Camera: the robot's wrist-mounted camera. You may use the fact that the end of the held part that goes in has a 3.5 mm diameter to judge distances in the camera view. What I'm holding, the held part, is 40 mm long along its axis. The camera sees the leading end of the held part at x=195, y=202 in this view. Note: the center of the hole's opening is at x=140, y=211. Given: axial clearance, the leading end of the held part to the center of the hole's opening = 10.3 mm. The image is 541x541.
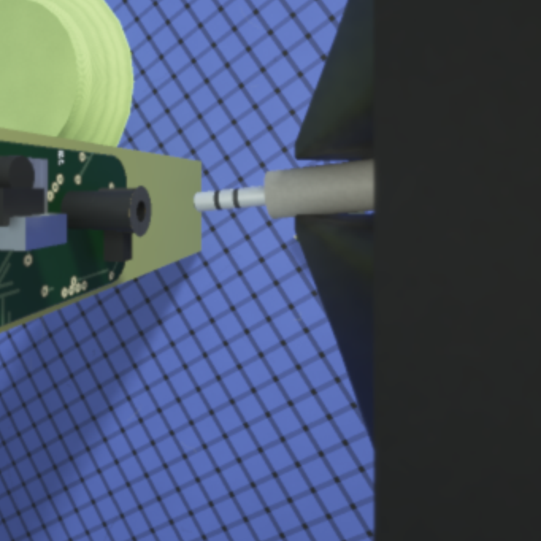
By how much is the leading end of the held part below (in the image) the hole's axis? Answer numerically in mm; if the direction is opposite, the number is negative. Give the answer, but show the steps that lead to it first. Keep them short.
Tip at x=195, y=202, hole at x=140, y=211
Gap along the axis ≈ 10.3 mm
Pushed straight in, it lands at x=144, y=201
Its miss has a component of 9.3 px toward the top of the picture
Scale that way ≈ 5.31 px/mm
Offset = 9.3 / 5.31 = 1.8 mm
Answer: -1.8
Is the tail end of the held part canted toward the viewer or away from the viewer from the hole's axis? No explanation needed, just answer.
Toward
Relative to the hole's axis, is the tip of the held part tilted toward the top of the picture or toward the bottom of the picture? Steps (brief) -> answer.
Tip at x=195, y=202
20 mm back along its center line: x=306, y=191
If it were straight, that would be at x=308, y=203
The difference has a component of 12.1 px toward the top of the picture
At about 5.99 px/mm, that's 12.1 / 5.99 = 2.0 mm
Its tail end leans asin(2.0 / 20) = 6° that way, so its tip points toward the bottom of the picture
Answer: Down
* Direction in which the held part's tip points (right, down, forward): [-0.90, 0.10, 0.42]
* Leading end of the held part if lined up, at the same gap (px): x=193, y=212
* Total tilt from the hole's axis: 8°
